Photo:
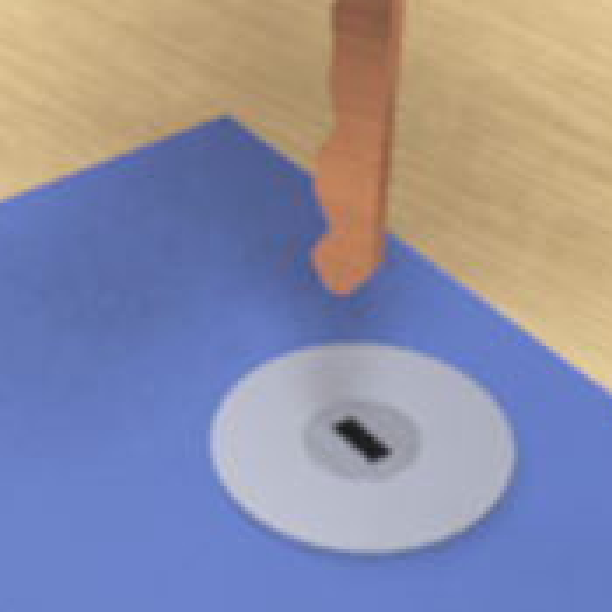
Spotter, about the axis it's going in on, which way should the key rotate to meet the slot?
Clockwise

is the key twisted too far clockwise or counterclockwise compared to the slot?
counterclockwise

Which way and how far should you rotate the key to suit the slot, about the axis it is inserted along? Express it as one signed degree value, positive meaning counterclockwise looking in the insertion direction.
-23.5°

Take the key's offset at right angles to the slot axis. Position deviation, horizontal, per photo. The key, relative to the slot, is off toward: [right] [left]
Left

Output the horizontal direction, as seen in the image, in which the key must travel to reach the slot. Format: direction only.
right

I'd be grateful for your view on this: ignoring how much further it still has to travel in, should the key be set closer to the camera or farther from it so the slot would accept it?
farther

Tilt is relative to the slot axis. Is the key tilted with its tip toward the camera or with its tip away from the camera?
It's tilted 4.8° with its tip toward the camera.

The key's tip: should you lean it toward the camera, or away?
away
